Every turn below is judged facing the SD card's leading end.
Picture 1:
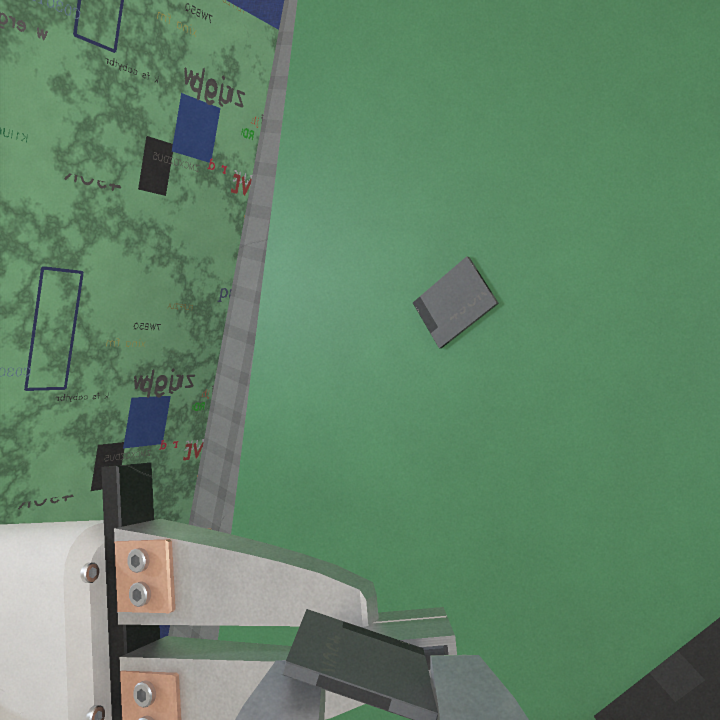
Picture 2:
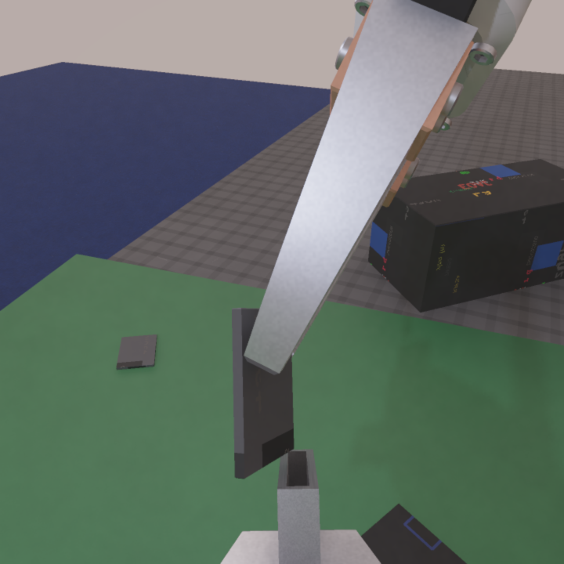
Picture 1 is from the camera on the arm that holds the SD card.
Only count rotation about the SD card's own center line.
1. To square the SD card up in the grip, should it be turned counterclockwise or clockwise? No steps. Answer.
Clockwise
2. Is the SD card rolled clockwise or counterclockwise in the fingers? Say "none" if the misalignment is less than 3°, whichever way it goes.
Counterclockwise
